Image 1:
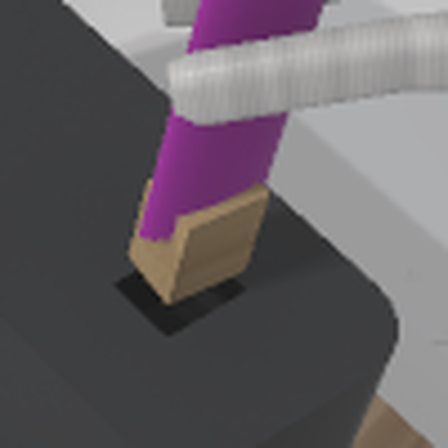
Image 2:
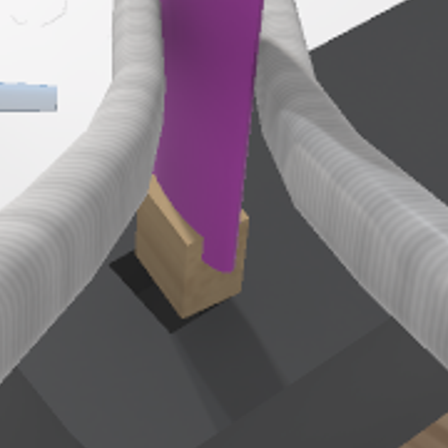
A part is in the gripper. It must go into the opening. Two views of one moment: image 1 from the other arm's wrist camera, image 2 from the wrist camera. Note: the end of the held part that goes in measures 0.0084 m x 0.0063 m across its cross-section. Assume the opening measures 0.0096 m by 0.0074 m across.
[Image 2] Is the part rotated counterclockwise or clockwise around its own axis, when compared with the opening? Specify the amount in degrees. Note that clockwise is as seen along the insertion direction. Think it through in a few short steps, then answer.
Across its lower end, its midline runs from (159, 287) to (214, 263)
Matched to the opening, that would run from (161, 290) to (212, 260)
So it's rolled about 8° clockwise
=> clockwise, 8°
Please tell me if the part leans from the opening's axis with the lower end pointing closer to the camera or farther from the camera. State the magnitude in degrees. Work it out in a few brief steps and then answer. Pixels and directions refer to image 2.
If it were straight, the part would be seen about 37° from end-on
It's seen about 38° from end-on
Its back end leans 38 - 37 = 1° farther from the camera, so its lower end points closer to the camera
=> closer, 1°
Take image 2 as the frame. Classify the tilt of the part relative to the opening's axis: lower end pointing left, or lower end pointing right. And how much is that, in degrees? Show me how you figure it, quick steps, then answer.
Lower end at (187, 275)
30 mm back along its center line: (205, 36)
If it were straight, that would be at (215, 41)
The difference has a component of 11.1 px left
At about 12.78 px/mm, that's 11.1 / 12.78 = 0.9 mm
Its back end leans asin(0.9 / 30) = 2° that way, so its lower end points right
=> right, 2°
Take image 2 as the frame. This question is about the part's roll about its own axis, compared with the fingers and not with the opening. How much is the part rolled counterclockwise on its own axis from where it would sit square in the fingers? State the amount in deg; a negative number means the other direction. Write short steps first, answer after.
Across its lower end, its midline runs from (159, 287) to (214, 263)
Square in the fingers, that would run from (155, 274) to (219, 276)
So it's rolled about 30° counterclockwise
=> 30
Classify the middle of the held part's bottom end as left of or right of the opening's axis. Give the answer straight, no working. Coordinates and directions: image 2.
right
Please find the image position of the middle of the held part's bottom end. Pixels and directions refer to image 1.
(185, 265)
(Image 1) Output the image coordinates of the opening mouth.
(179, 287)
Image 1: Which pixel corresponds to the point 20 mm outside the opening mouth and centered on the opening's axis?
(227, 132)
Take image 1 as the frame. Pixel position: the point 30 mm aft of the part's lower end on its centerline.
(255, 27)
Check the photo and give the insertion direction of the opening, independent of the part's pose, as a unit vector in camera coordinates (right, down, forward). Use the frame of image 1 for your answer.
[-0.03, 0.54, 0.84]
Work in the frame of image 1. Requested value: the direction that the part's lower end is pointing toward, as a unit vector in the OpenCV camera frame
[-0.01, 0.52, 0.85]
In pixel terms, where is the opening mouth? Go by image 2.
(170, 279)
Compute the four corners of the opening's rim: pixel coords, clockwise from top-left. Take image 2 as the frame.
(107, 264), (169, 228), (233, 295), (170, 334)
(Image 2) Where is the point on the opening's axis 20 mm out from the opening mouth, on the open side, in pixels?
(186, 134)
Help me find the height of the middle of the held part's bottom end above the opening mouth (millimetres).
1.3 mm
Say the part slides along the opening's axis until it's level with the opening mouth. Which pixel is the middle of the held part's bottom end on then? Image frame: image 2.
(186, 284)
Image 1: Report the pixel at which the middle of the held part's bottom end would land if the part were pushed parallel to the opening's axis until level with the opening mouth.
(183, 274)
